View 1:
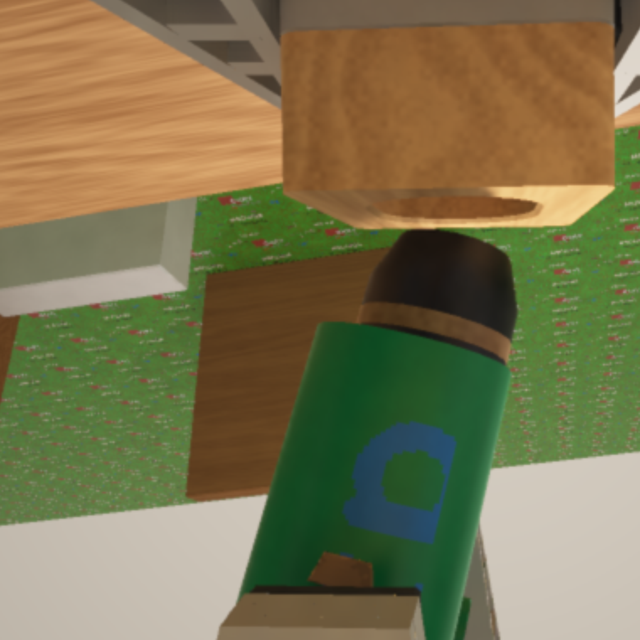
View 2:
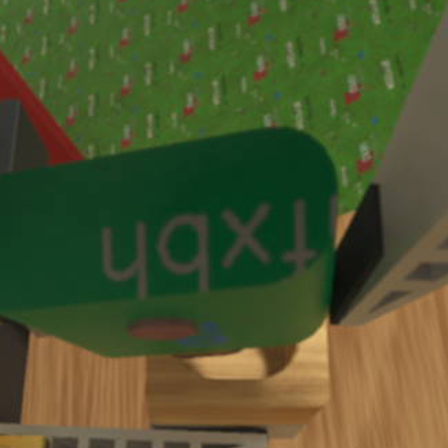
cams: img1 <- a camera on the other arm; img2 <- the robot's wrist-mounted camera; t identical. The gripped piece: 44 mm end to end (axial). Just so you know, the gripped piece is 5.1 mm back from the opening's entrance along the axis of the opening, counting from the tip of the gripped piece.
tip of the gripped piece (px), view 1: [456, 259]
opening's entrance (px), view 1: [456, 212]
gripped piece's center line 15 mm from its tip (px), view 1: [417, 415]
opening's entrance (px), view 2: [236, 335]
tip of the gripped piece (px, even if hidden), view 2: [210, 322]
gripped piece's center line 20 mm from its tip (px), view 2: [183, 291]
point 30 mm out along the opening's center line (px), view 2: [264, 235]
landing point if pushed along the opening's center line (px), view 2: [208, 334]
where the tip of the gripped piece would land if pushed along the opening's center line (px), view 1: [455, 206]

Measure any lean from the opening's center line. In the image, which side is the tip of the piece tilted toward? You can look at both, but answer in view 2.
Right

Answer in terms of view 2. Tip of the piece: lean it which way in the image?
Left

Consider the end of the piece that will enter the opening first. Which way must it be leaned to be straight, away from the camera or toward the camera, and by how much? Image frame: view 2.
Toward the camera, 17°

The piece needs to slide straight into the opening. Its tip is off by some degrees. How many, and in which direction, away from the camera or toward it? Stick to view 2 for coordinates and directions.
17 degrees, away from the camera.

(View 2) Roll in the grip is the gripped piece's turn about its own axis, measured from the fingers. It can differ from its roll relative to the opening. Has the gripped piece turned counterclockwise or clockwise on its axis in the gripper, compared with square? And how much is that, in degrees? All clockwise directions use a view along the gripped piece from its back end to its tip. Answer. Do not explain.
2° counterclockwise

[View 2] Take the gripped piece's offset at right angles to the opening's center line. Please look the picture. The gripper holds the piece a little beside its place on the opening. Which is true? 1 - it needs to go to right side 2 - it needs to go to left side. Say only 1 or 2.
1

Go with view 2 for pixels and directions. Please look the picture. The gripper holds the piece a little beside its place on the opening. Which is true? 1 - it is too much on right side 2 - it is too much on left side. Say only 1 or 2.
2

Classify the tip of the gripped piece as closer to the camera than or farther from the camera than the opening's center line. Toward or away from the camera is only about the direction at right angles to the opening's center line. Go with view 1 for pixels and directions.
closer
